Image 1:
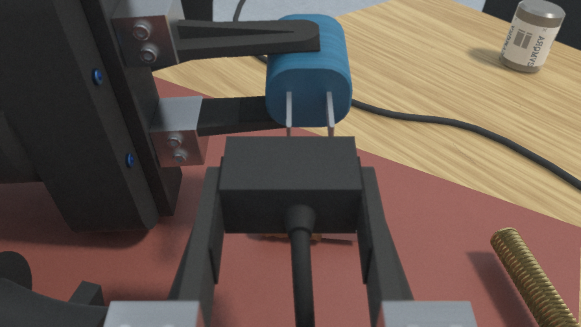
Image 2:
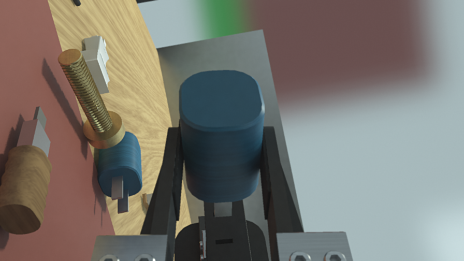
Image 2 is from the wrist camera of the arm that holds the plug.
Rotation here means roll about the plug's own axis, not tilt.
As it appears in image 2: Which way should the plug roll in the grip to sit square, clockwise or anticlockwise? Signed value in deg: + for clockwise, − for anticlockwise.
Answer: 4

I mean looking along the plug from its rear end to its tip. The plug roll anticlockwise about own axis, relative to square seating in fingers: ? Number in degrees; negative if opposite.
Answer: 4

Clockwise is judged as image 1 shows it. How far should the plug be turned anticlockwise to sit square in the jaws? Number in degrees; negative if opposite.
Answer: 4
